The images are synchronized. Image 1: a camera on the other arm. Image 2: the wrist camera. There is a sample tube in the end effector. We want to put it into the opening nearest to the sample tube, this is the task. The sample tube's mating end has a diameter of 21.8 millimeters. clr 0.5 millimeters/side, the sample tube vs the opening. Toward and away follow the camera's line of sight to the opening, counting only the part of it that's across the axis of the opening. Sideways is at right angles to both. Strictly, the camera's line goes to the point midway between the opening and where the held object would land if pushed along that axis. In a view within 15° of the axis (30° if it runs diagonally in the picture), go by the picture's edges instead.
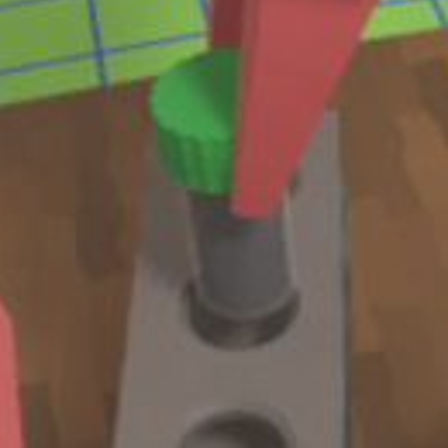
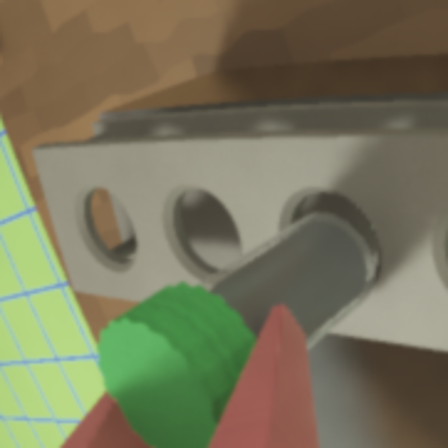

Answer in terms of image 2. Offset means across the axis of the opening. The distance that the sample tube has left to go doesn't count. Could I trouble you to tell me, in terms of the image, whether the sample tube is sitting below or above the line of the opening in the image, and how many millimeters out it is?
Below, 3.2 mm
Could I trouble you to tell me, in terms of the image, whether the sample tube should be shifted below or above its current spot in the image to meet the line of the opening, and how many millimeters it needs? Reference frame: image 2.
Above, 3.2 mm
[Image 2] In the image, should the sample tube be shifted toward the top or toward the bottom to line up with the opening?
Toward the top
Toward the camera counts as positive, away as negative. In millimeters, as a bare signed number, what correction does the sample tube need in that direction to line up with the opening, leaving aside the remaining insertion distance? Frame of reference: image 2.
-1.6
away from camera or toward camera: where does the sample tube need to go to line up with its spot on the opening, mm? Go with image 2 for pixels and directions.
away from camera, 1.6 mm
